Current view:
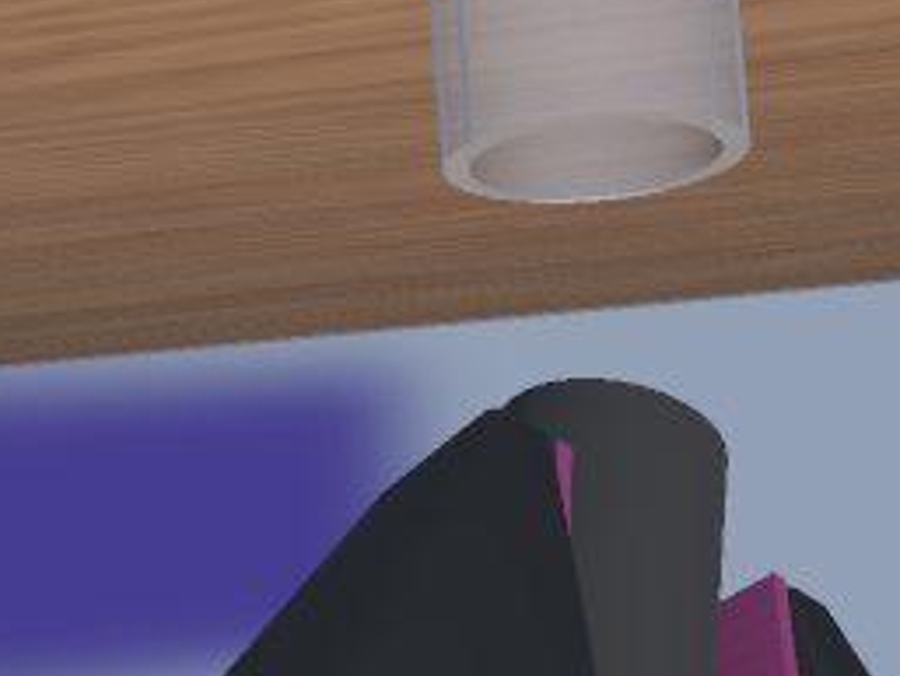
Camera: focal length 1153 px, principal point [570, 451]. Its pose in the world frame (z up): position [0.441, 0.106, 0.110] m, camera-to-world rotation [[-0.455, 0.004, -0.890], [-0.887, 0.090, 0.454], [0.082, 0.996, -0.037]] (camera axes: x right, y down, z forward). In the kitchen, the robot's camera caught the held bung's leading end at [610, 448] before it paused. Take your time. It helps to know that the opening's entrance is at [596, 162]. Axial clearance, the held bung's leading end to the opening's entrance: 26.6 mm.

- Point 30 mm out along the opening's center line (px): [623, 484]
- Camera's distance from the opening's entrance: 11.0 cm
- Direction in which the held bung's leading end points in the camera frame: [0.16, -0.84, 0.52]
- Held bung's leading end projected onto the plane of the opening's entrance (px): [586, 165]
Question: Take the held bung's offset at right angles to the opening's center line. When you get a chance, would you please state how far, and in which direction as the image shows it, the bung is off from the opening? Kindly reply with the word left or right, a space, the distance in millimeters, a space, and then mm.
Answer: left 0.9 mm
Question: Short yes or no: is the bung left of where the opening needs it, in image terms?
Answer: Yes
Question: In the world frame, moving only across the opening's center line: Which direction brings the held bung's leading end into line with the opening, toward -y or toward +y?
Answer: -y
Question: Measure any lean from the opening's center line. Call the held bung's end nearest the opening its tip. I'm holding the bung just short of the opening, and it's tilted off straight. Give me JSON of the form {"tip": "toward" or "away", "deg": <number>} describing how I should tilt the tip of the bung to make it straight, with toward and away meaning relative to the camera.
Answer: {"tip": "toward", "deg": 31}
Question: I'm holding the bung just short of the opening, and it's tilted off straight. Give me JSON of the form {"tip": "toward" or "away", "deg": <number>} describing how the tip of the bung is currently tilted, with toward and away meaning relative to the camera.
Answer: {"tip": "away", "deg": 31}
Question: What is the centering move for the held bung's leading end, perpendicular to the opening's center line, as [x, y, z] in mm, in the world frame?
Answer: [0.4, -1.2, 0.0]
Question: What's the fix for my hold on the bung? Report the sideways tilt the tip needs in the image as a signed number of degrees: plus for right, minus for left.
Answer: -12°
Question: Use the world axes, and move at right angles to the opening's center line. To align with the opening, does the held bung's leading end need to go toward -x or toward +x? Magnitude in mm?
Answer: +x, 0.4 mm
